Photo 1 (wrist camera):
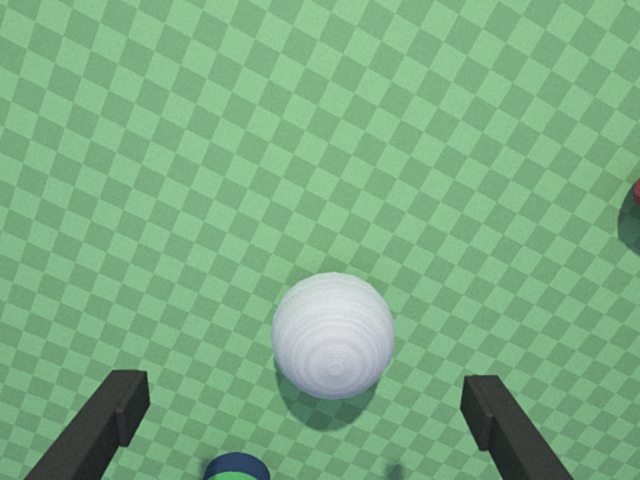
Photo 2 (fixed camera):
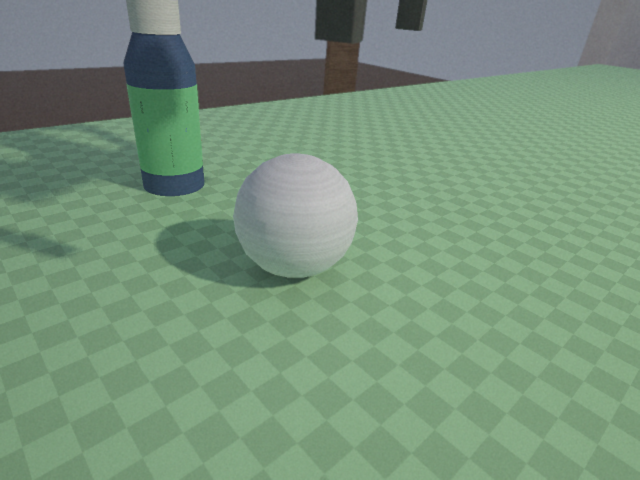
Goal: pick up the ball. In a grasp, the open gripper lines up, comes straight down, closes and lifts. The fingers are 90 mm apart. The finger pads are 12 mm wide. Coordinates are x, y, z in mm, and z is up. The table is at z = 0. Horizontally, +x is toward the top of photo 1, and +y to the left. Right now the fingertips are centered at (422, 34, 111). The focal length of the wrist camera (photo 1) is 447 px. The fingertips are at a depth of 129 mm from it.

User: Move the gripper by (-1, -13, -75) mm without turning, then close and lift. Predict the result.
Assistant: It slips out as the fingers close.
